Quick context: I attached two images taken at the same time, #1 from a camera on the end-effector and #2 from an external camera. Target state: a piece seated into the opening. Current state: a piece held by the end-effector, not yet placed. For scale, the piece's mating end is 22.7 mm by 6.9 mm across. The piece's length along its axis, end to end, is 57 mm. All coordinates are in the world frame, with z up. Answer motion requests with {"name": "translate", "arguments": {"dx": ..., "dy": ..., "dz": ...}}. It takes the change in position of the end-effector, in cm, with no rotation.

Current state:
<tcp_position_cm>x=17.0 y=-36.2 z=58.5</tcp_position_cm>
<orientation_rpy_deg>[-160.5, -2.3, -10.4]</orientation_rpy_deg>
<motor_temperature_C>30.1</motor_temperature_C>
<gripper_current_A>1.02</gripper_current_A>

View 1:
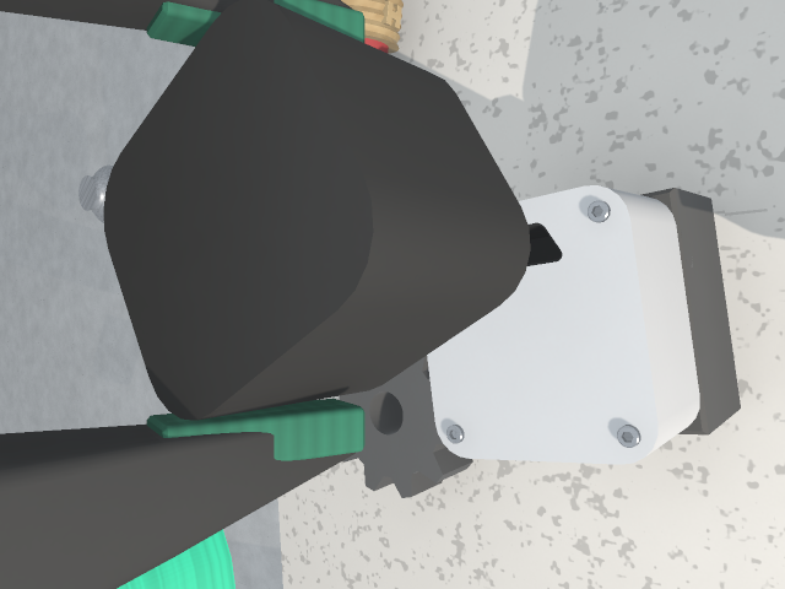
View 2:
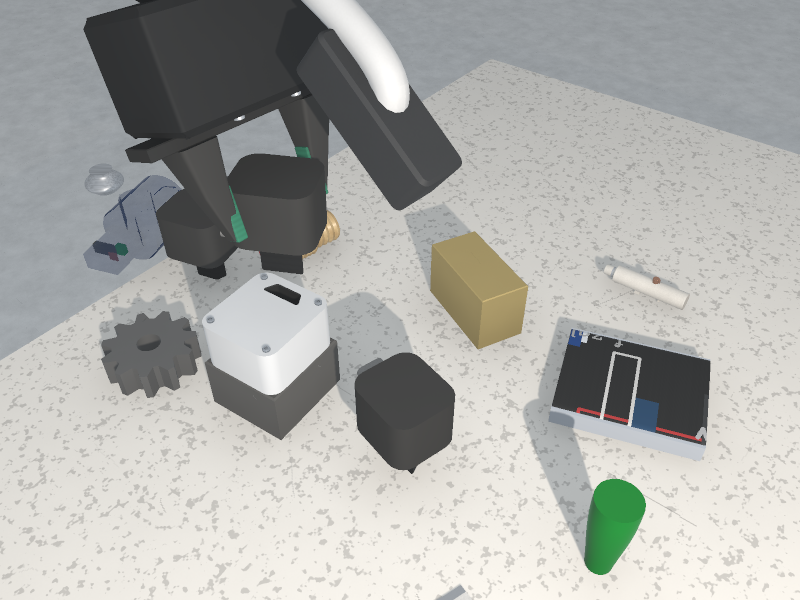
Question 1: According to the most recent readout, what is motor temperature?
30.1 C
